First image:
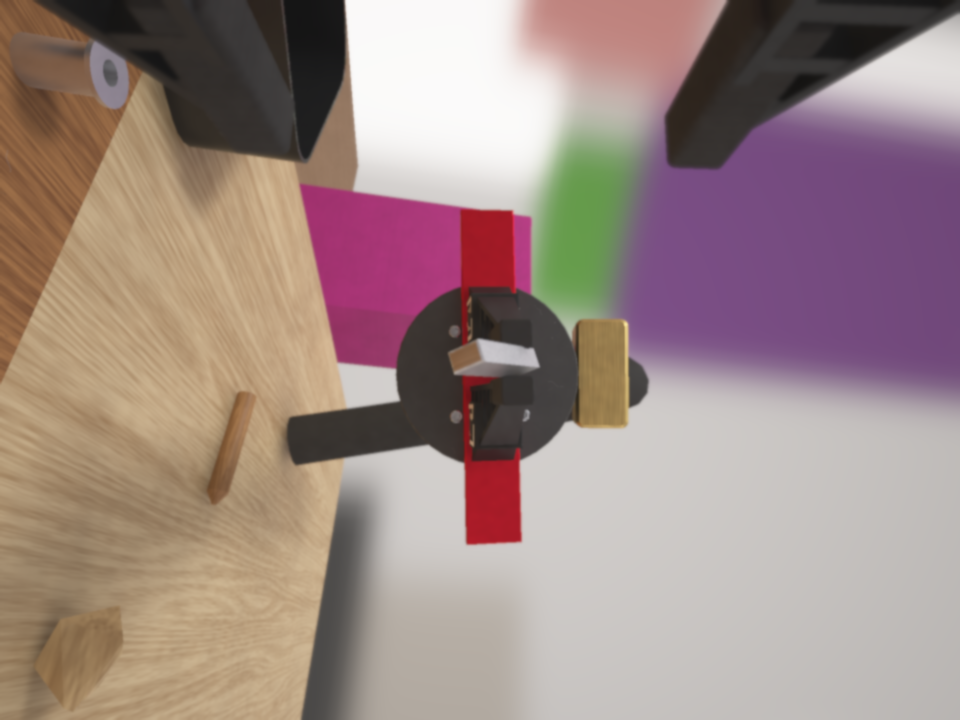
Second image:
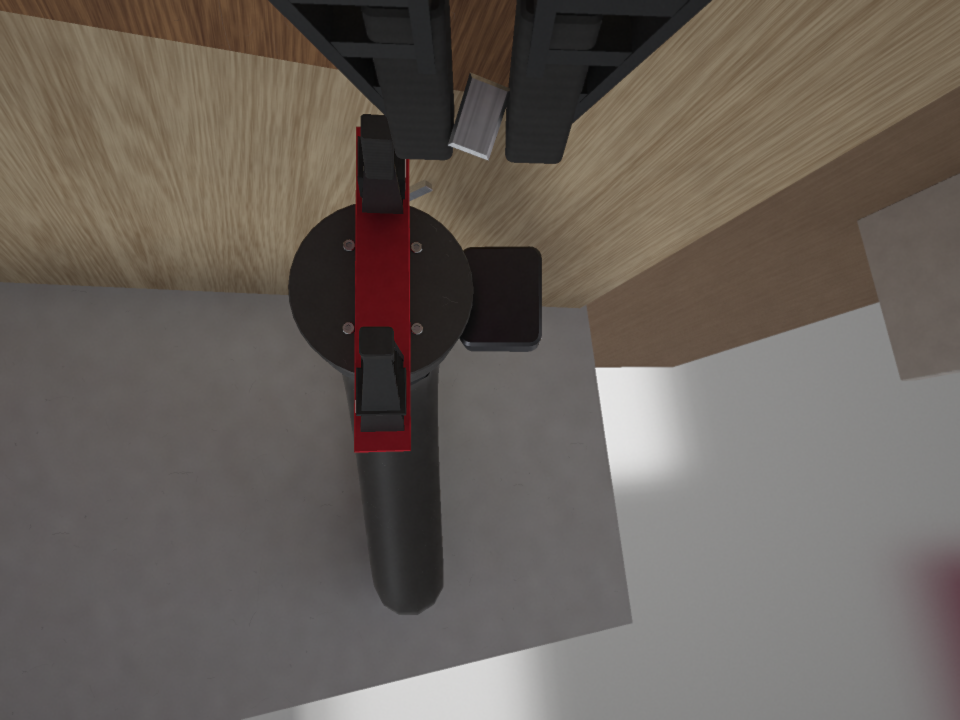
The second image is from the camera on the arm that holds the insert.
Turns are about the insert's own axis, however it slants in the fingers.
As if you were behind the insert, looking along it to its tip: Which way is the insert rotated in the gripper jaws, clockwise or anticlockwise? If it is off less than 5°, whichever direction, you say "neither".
clockwise
